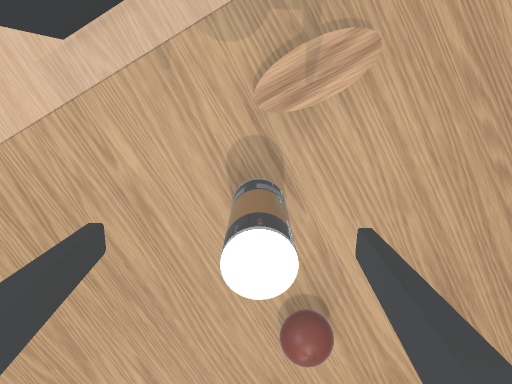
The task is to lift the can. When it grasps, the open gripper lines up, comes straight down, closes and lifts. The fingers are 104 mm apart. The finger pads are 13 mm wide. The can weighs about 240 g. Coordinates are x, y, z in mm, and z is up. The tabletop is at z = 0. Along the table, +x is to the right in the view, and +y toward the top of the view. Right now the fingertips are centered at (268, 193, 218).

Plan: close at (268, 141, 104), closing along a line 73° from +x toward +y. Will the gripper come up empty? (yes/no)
no
